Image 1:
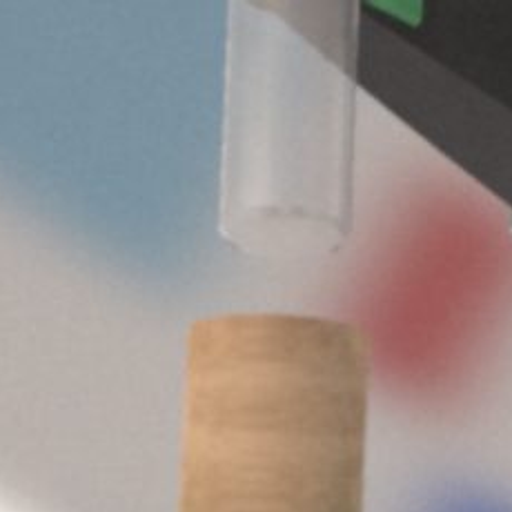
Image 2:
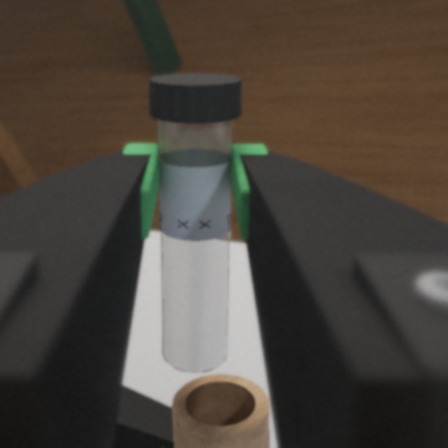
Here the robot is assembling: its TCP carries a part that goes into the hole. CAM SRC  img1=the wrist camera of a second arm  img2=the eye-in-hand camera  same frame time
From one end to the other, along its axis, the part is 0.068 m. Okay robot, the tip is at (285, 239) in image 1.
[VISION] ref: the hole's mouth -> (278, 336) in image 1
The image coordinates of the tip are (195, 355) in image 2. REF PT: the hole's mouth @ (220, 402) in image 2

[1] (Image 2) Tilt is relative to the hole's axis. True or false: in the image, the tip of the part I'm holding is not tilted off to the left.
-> False

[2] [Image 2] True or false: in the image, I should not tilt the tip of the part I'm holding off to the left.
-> True

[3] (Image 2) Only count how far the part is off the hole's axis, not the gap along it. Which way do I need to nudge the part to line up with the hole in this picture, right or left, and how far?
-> Right, 5.7 mm

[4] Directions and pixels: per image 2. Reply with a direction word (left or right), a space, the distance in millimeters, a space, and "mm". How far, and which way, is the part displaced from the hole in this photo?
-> left 5.7 mm

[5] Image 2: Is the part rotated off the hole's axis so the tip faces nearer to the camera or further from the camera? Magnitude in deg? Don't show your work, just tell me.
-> 1° further

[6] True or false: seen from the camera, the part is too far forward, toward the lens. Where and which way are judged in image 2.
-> False

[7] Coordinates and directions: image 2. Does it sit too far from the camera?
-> Yes.
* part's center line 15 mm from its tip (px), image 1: (289, 122)
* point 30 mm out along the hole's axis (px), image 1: (289, 109)
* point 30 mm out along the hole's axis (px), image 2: (215, 289)
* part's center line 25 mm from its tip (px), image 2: (195, 261)
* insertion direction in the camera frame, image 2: [0.05, 0.97, 0.22]
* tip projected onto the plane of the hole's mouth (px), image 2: (196, 393)
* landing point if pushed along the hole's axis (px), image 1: (280, 323)

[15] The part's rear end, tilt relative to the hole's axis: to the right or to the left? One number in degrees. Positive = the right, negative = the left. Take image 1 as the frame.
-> -1
